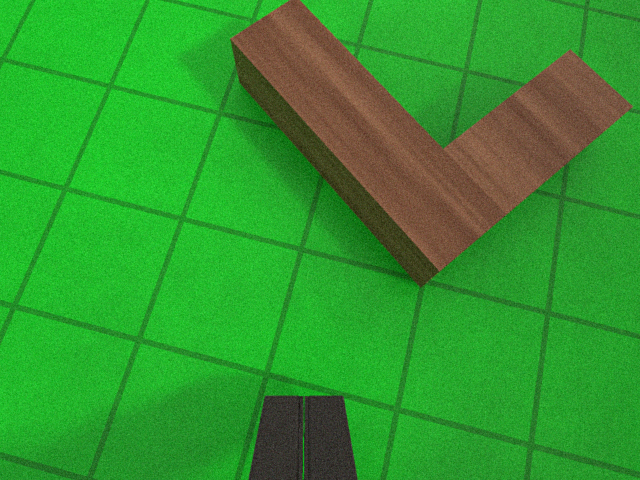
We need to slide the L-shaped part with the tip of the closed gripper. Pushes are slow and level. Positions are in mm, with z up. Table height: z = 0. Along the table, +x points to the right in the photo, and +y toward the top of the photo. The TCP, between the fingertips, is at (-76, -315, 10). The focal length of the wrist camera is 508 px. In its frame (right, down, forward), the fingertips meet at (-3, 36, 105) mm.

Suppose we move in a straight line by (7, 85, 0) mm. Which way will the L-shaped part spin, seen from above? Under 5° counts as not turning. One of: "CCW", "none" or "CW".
CW

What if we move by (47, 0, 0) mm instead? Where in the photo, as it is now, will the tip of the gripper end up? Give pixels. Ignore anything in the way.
(531, 414)

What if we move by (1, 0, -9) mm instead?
(309, 413)
